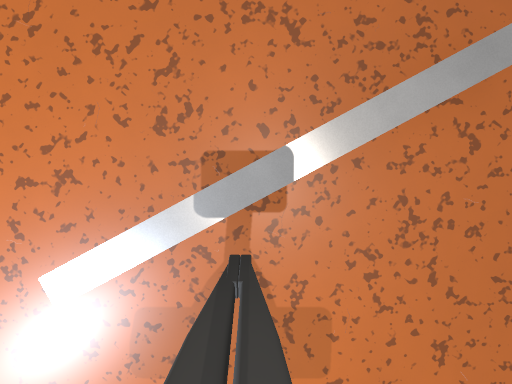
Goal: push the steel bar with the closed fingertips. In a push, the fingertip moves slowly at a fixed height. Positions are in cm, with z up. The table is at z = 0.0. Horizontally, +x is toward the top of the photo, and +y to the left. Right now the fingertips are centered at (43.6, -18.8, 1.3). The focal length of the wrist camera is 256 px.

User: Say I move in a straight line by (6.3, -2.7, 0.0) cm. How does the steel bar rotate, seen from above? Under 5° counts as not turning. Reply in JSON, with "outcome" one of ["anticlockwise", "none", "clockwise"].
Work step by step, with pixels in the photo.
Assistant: The push goes from (240, 262) to (288, 151).
In the photo, it goes mostly up.
The center of mass is at (276, 170).
The push's line passes through the center of mass.
Pushing up, through the center of mass, slides it with almost no turn.
Answer: {"outcome": "none"}

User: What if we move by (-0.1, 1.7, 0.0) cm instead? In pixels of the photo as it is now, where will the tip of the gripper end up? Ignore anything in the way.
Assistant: (210, 263)

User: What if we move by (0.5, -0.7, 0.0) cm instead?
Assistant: (253, 252)
